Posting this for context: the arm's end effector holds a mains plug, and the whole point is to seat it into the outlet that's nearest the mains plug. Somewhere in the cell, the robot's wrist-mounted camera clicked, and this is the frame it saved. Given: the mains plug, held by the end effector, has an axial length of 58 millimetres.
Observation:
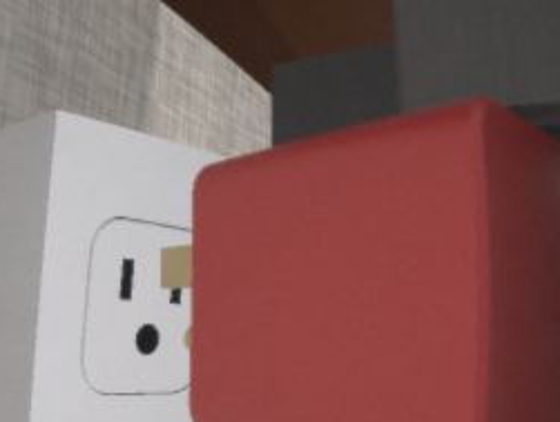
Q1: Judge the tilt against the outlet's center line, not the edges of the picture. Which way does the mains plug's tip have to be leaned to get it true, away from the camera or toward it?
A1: Toward
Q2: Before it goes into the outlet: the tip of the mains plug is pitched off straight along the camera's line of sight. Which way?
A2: Away from the lens
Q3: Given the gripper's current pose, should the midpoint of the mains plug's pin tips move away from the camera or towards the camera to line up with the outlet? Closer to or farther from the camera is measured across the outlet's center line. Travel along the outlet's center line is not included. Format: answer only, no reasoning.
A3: away
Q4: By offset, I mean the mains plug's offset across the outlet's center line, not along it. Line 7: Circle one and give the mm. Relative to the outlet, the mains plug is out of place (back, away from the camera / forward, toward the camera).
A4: Forward, toward the camera, 8.3 mm
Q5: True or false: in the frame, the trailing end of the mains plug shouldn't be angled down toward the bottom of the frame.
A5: False
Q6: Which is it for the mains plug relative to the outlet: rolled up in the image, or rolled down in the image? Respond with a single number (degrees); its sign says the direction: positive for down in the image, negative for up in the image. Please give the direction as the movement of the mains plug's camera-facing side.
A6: 2
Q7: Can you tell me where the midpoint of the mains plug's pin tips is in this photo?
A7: (194, 302)
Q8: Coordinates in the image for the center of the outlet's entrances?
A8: (150, 308)
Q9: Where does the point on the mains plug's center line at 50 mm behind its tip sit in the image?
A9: (475, 296)
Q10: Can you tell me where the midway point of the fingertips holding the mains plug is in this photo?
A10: (293, 296)
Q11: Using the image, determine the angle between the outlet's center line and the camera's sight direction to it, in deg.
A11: 41°
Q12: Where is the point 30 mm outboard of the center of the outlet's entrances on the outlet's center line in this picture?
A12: (272, 320)
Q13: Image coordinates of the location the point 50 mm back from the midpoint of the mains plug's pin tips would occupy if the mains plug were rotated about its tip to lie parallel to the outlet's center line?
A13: (491, 325)
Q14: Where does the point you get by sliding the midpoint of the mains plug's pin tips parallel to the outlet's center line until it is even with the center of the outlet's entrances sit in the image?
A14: (117, 296)
